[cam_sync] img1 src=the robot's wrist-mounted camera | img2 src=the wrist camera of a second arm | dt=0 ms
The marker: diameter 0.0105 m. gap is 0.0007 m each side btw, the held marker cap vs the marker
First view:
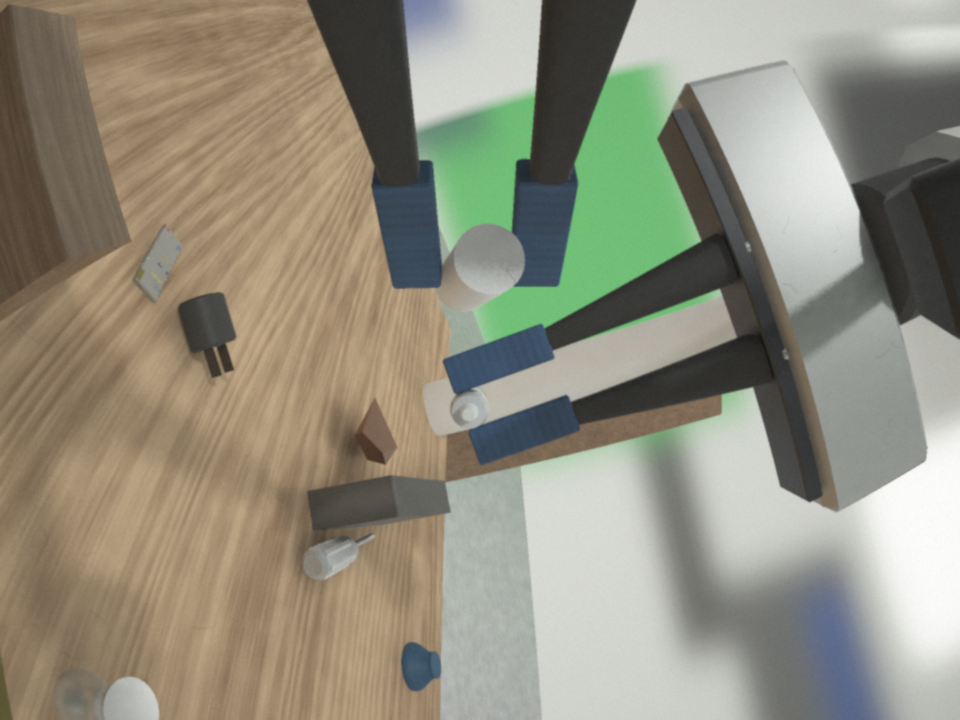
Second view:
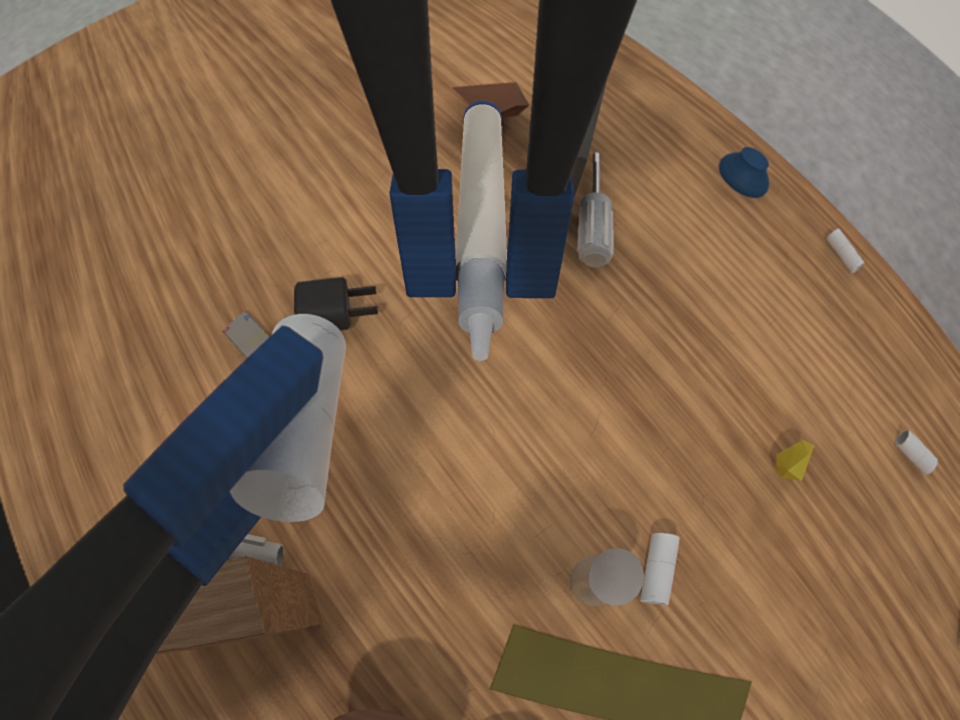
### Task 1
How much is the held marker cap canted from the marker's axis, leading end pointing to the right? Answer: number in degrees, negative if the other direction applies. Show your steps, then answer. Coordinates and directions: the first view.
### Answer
Leading end at [462, 284]
30 mm back along its center line: [485, 262]
If it were straight, that would be at [458, 259]
The difference has a component of 27.3 px to the right
At about 4.89 px/mm, that's 27.3 / 4.89 = 5.6 mm
Its back end leans asin(5.6 / 30) = 11° that way, so its leading end points to the left
So: -11

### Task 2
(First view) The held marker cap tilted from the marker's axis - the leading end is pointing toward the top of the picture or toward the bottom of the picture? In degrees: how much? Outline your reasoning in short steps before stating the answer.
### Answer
Leading end at [462, 284]
30 mm back along its center line: [485, 262]
If it were straight, that would be at [458, 259]
The difference has a component of 2.4 px toward the bottom of the picture
At about 4.76 px/mm, that's 2.4 / 4.76 = 0.5 mm
Its back end leans asin(0.5 / 30) = 1° that way, so its leading end points toward the top of the picture
So: 1° up

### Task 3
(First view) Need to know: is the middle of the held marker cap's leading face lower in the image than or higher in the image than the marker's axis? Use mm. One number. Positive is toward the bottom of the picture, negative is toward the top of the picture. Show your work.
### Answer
Leading end at [462, 284], marker at [468, 414]
Gap along the axis ≈ 4.7 mm
Pushed straight on, it lands at [462, 287]
Its miss has a component of 127.2 px toward the top of the picture
Scale that way ≈ 3.78 px/mm
Offset = 127.2 / 3.78 = 33.7 mm
So: -33.7

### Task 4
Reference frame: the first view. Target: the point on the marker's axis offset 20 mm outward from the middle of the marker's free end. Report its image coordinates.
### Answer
[467, 420]

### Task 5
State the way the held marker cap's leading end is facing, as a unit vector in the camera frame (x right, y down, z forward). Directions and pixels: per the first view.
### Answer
[-0.18, 0.03, 0.98]

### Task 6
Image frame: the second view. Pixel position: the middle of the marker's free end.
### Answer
[480, 356]

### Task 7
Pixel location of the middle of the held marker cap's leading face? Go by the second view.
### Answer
[308, 342]

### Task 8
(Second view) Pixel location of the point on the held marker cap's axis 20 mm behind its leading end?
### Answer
[290, 425]

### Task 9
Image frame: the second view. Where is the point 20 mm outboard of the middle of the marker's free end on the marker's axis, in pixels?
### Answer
[479, 444]

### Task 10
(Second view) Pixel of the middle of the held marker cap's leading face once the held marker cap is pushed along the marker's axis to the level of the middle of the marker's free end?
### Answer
[313, 323]
